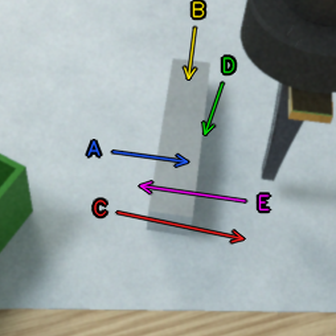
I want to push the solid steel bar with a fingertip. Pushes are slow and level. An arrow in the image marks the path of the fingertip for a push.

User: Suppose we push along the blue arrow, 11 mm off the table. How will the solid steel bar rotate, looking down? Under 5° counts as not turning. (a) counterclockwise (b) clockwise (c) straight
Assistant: a

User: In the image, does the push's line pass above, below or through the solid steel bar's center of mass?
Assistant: Below it

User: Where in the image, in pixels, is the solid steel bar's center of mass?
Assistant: (180, 141)

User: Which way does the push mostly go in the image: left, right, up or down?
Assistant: right

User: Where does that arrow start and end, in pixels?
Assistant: From (113, 151) to (187, 161)
